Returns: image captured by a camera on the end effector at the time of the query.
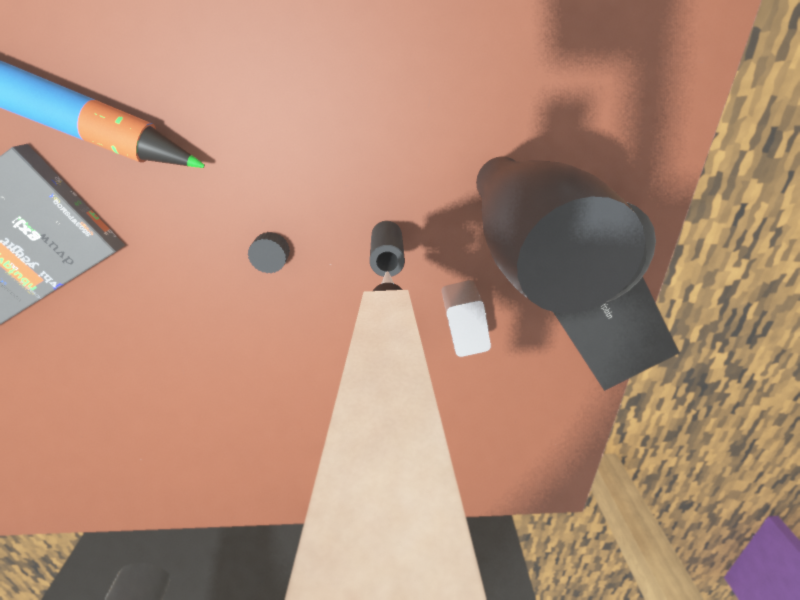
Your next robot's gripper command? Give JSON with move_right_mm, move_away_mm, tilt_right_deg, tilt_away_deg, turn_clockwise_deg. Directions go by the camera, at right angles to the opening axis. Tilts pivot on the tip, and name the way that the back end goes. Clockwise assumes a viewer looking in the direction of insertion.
{"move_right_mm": 0.0, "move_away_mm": 0.6, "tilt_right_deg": 0, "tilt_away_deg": 0, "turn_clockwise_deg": 0}

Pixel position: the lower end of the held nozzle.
(387, 273)

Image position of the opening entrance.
(387, 261)

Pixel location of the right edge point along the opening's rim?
(398, 261)

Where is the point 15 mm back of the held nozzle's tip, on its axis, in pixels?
(387, 289)

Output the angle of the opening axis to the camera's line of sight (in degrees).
24°

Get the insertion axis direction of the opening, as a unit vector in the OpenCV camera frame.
[-0.04, -0.50, 0.87]

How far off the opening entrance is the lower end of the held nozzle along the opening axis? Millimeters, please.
13.9 mm

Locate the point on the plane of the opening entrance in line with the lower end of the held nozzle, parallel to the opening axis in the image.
(387, 260)
